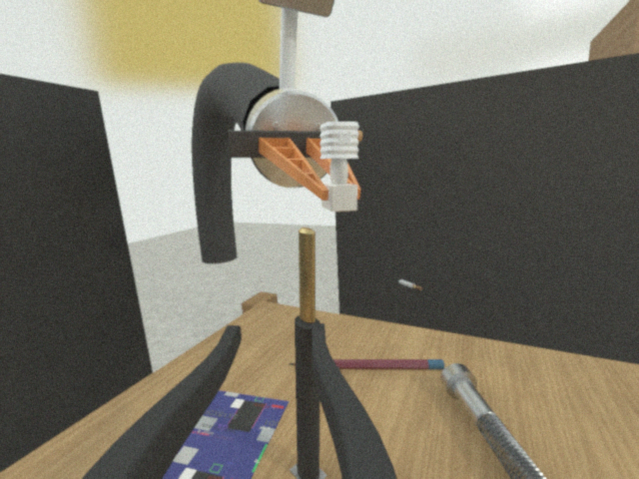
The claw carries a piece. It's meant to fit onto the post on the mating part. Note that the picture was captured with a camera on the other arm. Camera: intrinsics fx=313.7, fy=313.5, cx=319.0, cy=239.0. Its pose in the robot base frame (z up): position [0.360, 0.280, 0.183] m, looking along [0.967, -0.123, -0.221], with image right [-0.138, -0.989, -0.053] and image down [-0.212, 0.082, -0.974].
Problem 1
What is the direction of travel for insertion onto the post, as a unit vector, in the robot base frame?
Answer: [0.07, 0.05, -1.00]
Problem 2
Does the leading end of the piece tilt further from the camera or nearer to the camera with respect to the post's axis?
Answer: nearer
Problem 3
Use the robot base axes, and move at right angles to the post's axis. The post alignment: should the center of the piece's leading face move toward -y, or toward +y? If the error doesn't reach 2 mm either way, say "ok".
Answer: +y
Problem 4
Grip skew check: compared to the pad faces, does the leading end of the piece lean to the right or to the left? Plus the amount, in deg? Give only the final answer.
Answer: 0°
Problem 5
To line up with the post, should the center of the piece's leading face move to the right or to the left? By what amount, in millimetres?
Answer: left, 15.9 mm
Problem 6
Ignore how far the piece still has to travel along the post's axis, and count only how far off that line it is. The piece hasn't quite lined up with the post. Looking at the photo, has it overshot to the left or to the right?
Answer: It has overshot to the right.
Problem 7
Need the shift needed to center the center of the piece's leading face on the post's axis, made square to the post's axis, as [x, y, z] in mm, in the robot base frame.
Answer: [-15.8, 18.5, -0.2]
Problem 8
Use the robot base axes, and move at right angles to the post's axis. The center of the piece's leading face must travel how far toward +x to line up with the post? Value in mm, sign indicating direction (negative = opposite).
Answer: -15.8
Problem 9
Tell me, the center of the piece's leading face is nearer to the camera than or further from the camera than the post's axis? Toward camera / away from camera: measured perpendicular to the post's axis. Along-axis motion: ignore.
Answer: further
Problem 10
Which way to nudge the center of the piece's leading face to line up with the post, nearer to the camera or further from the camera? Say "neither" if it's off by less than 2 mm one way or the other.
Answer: nearer
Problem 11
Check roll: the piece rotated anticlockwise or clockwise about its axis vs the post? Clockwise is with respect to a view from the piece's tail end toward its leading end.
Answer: clockwise
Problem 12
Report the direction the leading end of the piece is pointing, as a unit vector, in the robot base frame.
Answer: [0.02, 0.04, -1.00]
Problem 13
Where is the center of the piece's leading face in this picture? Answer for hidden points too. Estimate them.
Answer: [338, 208]
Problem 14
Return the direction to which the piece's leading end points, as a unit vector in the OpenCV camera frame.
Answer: [0.01, 0.97, 0.24]
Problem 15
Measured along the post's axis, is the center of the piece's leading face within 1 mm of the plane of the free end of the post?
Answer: no
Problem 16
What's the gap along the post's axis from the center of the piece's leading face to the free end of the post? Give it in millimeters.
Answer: 6.2 mm
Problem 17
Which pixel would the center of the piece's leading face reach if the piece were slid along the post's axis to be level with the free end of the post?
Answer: [338, 220]
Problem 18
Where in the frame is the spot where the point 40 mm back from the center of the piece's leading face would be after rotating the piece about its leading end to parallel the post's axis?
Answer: [340, 128]
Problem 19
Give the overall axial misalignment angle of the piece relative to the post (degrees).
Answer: 3°
